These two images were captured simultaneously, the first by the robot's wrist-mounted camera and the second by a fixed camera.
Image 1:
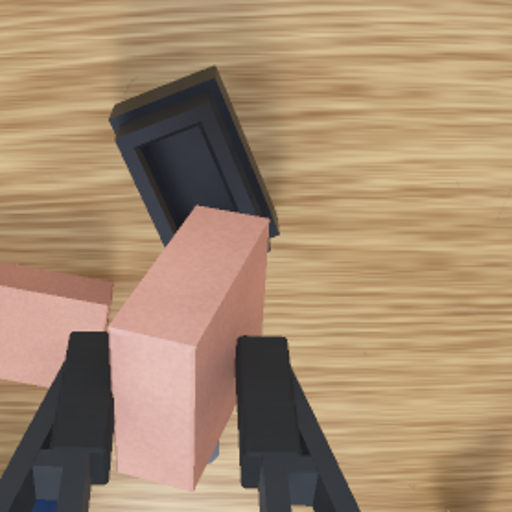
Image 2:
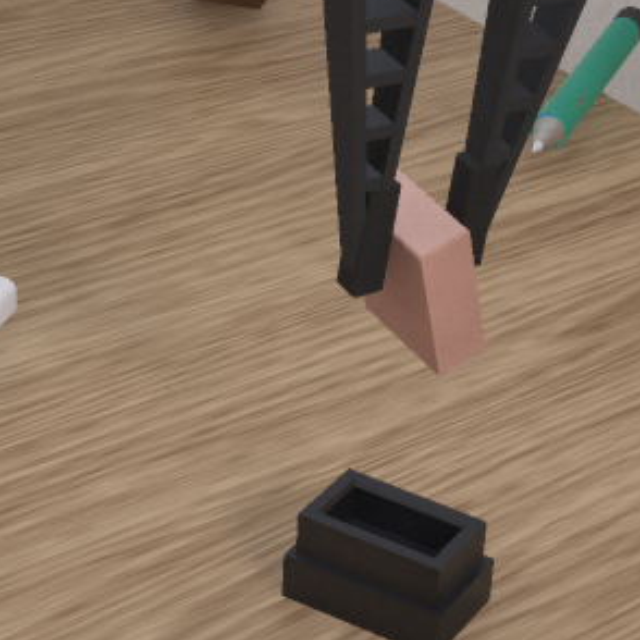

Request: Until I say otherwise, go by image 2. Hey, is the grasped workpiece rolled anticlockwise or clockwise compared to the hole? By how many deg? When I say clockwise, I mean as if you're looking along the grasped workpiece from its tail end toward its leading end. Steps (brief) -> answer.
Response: Across its leading end, its midline runs from (404, 342) to (446, 316)
Matched to the hole, that would run from (412, 347) to (438, 312)
So it's rolled about 24° clockwise
Answer: 24 degrees clockwise

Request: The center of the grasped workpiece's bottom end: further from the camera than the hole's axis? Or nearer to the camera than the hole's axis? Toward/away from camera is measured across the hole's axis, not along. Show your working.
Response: Image 2: leading end at (425, 329), hole at (393, 517)
Image 1: leading end at (230, 280), hole at (194, 196)
Let g be the gap along the axis, d the offset away from image 2's camera, and s the offset to the right in image 2
s ≈ 3.9 mm
In image 2 it looks 42.1 mm out along the axis: 0.8 g + 0.59 d = 42.1
In image 1 it looks 14.0 mm out along the axis: 0.37 g - 0.76 d + 0.53 s = 14.0
Solving: g = 47.2 mm, d = 7.3 mm
Answer: further

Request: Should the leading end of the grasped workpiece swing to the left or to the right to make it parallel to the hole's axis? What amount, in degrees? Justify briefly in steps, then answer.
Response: Leading end at (425, 329)
30 mm back along its center line: (409, 233)
If it were straight, that would be at (435, 210)
The difference has a component of 23.8 px to the left
At about 4.72 px/mm, that's 23.8 / 4.72 = 5.0 mm
Its tail end leans asin(5.0 / 30) = 10° that way, so its leading end points to the right
Answer: 10 degrees left

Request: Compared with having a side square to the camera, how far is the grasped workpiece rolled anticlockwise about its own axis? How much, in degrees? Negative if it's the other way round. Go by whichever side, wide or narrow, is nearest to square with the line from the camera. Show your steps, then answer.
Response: Across its leading end, its midline runs from (404, 342) to (446, 316)
Square to the camera, that would run from (399, 333) to (451, 325)
So it's rolled about 29° anticlockwise
Answer: 29

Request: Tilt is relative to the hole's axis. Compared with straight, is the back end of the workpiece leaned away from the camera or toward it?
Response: Toward the camera

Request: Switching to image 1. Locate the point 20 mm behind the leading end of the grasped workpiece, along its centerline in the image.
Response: (191, 347)

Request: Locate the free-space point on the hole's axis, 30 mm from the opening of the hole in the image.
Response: (189, 255)

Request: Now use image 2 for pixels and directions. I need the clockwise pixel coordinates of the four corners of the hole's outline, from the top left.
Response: (323, 511), (354, 482), (462, 524), (432, 554)

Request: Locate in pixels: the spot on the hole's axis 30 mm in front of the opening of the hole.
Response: (401, 409)

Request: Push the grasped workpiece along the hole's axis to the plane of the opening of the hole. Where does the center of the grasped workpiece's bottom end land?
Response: (411, 500)

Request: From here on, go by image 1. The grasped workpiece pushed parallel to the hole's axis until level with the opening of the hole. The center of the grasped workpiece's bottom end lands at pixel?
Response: (230, 183)

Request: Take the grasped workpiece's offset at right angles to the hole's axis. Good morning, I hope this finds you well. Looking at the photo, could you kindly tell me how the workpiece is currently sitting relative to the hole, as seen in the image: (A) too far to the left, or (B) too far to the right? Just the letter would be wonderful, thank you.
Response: B

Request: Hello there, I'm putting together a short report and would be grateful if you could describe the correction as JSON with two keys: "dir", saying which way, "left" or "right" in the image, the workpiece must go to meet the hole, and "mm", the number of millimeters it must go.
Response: {"dir": "left", "mm": 7.7}
